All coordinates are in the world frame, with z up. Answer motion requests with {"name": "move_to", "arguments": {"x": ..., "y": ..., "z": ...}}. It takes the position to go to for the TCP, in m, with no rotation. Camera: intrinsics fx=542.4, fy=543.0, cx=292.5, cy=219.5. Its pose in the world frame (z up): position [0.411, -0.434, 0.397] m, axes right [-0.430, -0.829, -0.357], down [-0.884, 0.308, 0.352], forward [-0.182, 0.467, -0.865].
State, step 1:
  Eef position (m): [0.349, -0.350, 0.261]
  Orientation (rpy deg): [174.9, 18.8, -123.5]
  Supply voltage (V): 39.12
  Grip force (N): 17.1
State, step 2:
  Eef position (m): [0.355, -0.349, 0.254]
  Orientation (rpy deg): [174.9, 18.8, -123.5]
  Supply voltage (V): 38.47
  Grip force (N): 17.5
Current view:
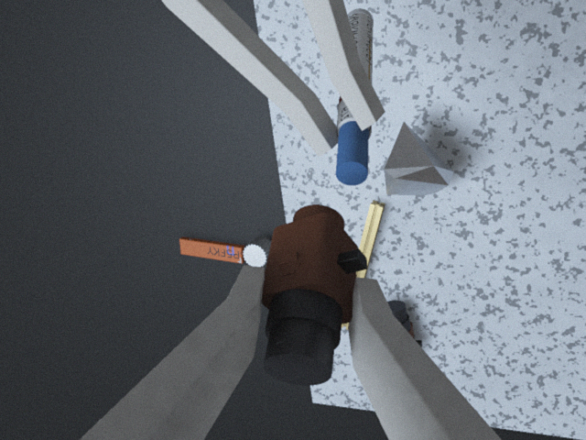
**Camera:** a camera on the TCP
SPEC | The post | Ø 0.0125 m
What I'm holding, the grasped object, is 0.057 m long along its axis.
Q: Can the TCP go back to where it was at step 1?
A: {"name": "move_to", "arguments": {"x": 0.349, "y": -0.350, "z": 0.261}}
